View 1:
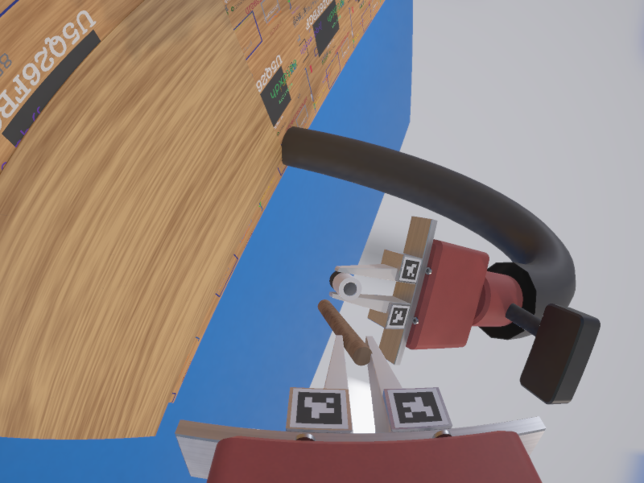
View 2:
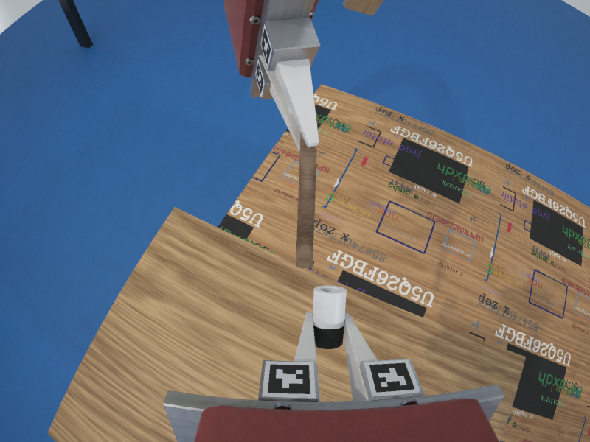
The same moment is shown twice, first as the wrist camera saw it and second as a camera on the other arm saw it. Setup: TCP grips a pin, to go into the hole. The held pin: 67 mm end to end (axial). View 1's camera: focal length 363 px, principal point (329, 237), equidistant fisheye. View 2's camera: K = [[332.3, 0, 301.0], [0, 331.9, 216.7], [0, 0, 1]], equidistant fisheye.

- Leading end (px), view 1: (324, 306)
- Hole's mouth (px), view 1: (350, 289)
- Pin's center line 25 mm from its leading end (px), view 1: (335, 320)
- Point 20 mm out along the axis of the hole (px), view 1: (361, 298)
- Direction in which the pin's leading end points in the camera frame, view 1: [-0.22, -0.09, 0.97]
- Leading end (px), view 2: (304, 266)
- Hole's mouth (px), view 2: (330, 289)
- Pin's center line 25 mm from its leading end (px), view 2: (306, 209)
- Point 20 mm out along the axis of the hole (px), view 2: (332, 240)
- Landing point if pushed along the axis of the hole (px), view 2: (303, 281)
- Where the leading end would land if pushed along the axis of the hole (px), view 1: (322, 302)
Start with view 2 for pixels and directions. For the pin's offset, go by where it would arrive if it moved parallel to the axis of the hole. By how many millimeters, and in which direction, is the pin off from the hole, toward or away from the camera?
13.0 mm away from the camera
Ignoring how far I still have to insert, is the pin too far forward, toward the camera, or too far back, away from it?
It's too far back.
